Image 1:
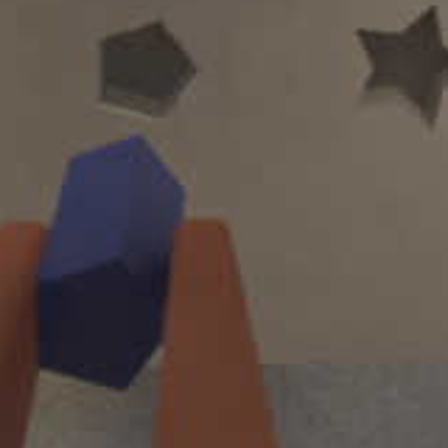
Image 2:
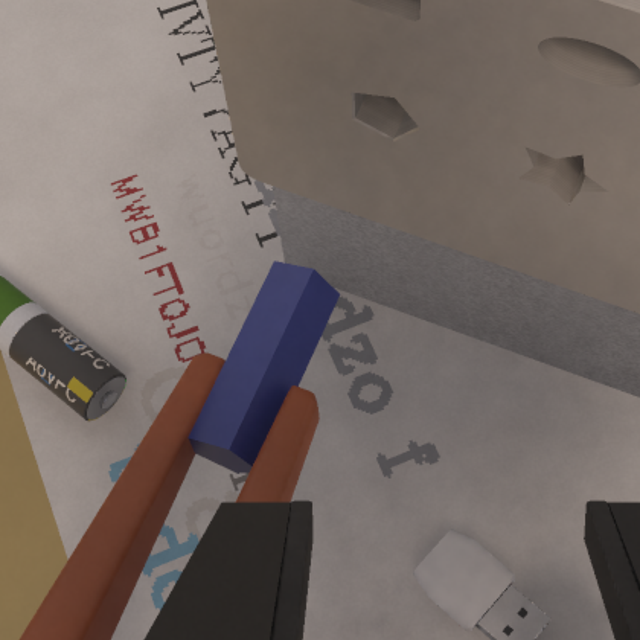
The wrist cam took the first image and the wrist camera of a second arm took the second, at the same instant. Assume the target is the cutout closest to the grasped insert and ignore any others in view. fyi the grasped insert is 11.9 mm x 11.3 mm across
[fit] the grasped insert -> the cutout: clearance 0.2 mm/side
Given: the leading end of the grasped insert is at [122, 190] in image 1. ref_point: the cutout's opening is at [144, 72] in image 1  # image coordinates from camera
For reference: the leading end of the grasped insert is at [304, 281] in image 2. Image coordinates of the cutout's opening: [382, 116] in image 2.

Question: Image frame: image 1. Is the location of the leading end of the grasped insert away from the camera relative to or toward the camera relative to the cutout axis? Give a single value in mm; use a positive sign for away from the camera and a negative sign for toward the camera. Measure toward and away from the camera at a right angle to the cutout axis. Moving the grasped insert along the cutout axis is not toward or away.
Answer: 3.1
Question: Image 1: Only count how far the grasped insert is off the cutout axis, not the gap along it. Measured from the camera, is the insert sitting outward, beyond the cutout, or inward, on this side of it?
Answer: Outward
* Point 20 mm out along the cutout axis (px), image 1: [135, 124]
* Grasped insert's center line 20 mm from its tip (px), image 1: [108, 268]
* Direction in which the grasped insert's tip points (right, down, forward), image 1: [-0.02, -0.25, 0.97]
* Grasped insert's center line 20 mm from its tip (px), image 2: [254, 388]
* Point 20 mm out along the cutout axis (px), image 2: [337, 212]
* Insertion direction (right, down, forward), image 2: [0.37, -0.85, 0.38]
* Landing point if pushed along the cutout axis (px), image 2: [378, 124]
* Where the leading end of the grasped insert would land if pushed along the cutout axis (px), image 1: [138, 96]
